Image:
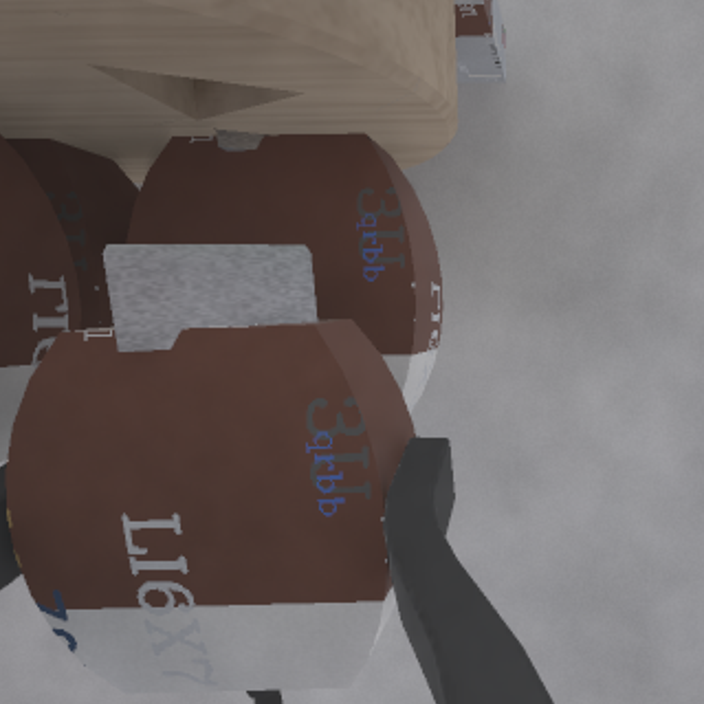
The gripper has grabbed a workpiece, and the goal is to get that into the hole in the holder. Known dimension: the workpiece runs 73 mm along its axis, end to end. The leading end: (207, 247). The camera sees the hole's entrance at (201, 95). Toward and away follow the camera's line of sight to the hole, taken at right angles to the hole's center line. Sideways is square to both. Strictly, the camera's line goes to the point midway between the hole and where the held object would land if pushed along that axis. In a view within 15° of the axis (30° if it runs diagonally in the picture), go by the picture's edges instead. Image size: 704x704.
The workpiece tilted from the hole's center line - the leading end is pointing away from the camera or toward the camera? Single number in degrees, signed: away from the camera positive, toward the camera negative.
-1
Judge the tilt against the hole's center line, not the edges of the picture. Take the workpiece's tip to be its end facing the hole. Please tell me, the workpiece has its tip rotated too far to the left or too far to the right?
Too far to the left.
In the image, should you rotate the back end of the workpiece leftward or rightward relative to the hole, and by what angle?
Leftward, 2°
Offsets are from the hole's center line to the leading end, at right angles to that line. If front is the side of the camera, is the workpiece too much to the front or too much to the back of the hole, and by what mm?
Too much to the front, 4.7 mm.
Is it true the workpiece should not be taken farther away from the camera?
No
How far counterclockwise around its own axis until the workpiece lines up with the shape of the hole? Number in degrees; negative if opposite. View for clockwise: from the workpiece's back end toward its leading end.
1
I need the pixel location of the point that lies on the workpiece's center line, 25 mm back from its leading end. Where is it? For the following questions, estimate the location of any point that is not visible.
(227, 400)
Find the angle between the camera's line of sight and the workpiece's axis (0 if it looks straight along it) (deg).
87
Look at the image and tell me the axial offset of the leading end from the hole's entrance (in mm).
24.4
